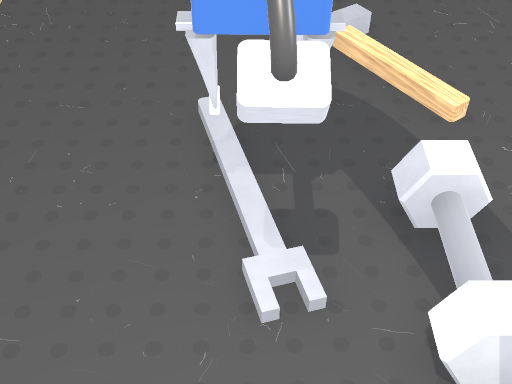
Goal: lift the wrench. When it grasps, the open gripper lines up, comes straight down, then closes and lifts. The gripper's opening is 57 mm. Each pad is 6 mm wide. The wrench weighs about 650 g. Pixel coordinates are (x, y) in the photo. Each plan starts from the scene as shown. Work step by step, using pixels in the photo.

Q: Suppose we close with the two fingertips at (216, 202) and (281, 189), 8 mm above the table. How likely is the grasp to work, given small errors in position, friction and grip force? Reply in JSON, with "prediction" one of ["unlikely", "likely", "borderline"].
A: Way in: clear.
The fingers overlap it by 5 mm from their tips.
Width at the pads: 21 mm
Once gripped, the pads press on it head-on.
Weight: about 650 g
Center of mass: (247, 197), 1 mm horizontally from the middle of where it's gripped
The pads can hold that.
Answer: {"prediction": "likely"}

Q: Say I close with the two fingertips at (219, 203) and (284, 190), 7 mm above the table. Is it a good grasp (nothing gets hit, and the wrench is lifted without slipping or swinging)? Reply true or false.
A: Way in: clear.
The fingers overlap it by 6 mm from their tips.
Width at the pads: 21 mm
Once gripped, the pads press on it head-on.
Weight: about 650 g
Center of mass: (247, 197), 0 mm horizontally from the middle of where it's gripped
The pads can hold that.
Answer: true

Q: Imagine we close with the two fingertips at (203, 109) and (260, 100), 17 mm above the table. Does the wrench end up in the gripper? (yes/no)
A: Way in: clear.
Between the pads: nothing. They close 4 mm short of it.
Answer: no

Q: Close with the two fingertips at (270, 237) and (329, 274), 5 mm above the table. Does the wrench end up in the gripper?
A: Way in: a finger hits the wrench at (272, 228).
Answer: No
